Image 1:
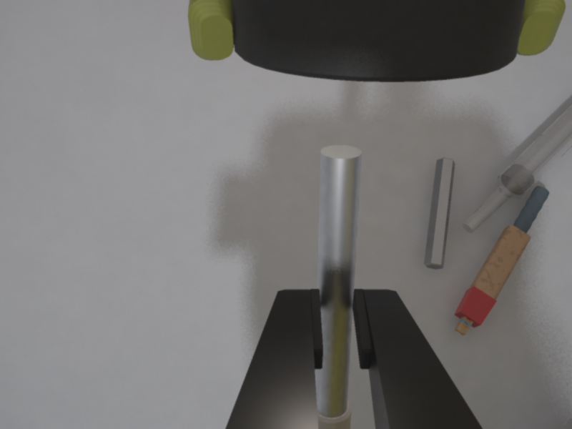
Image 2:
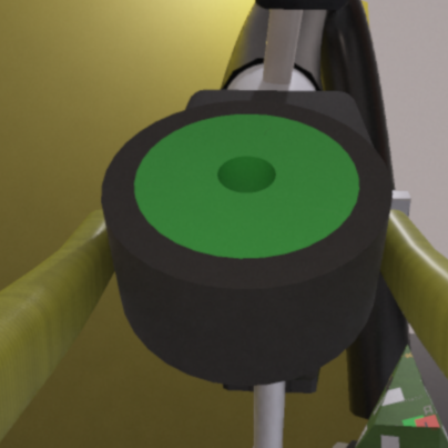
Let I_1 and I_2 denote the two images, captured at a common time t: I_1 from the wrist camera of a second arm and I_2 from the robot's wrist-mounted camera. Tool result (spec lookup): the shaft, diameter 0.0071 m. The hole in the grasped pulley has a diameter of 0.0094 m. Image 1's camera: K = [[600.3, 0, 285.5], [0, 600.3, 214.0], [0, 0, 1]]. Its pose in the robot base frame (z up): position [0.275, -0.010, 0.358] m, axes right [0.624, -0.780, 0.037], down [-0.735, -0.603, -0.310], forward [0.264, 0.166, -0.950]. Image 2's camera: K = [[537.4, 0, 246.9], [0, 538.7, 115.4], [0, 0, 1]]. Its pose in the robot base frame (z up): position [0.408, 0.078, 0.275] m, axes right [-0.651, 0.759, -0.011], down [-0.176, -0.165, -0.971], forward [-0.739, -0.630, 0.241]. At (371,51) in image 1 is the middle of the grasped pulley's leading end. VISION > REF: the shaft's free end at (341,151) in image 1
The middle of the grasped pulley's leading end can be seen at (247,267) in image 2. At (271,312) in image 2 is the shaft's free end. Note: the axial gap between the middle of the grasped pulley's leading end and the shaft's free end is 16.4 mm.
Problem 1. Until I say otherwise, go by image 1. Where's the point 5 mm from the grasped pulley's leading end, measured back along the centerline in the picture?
(372,20)
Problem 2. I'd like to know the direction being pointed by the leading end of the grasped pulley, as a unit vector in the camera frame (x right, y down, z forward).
[0.00, 0.90, 0.43]
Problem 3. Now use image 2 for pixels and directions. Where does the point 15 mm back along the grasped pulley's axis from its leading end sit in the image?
(247,205)
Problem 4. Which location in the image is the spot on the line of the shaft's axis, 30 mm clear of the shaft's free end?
(274,199)
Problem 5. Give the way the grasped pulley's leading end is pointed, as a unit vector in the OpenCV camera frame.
[0.01, 0.84, 0.54]
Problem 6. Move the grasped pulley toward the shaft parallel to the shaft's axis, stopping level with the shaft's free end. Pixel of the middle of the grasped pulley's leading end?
(248,325)
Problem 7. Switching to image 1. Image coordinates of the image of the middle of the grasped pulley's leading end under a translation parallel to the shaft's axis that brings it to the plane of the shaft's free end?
(365,145)
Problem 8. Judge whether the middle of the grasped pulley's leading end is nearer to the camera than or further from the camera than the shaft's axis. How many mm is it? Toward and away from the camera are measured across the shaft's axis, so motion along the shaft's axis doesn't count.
3.8 mm further
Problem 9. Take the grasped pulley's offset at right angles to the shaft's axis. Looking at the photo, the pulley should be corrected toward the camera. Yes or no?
Yes
